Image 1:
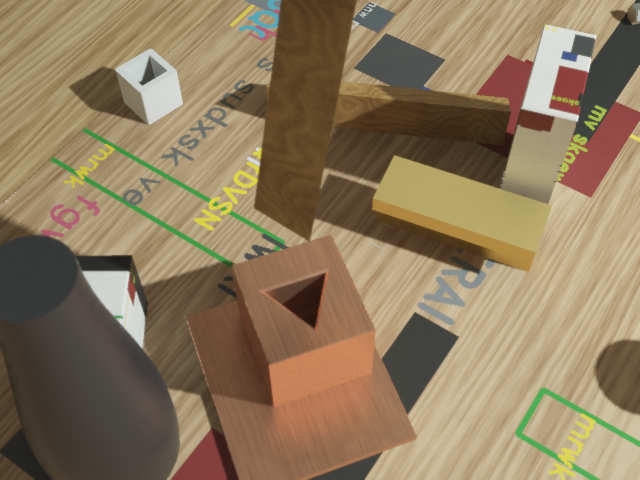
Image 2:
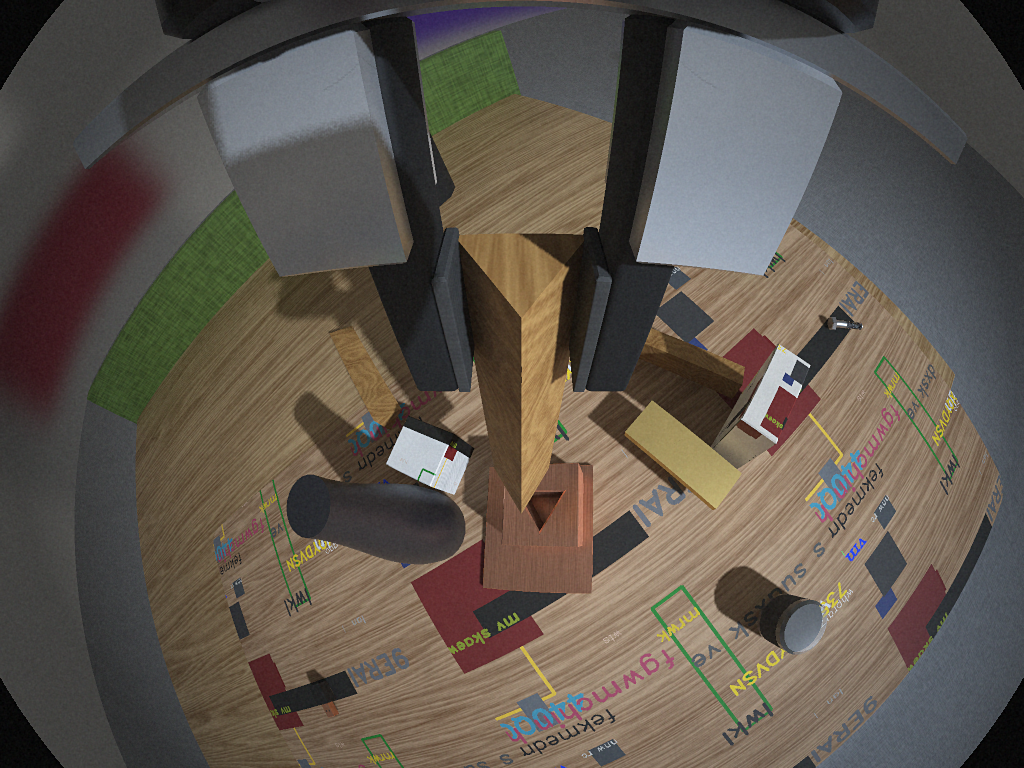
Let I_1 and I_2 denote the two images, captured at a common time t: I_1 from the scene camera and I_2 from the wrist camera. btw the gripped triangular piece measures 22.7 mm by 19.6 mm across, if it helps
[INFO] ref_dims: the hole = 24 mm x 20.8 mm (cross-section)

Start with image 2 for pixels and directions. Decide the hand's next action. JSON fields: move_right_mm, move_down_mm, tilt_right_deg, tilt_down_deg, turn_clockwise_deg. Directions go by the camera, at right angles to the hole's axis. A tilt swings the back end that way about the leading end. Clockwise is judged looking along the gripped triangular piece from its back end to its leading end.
{"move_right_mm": -0.3, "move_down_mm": 4.9, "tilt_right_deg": -13, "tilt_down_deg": 8, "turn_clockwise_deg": 3}
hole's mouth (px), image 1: (301, 296)
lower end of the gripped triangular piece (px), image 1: (293, 215)
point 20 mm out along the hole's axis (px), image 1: (300, 266)
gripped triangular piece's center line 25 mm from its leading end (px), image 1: (304, 153)
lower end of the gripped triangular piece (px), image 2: (521, 483)
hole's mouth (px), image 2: (540, 504)
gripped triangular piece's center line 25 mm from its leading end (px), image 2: (521, 462)
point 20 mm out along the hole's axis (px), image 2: (532, 500)
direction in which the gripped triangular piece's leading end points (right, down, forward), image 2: [0.02, 0.54, 0.84]
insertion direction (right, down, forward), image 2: [0.25, 0.40, 0.88]
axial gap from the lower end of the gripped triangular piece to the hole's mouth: 42.9 mm
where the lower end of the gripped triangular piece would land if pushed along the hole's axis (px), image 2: (540, 495)
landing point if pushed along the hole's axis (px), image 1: (297, 285)
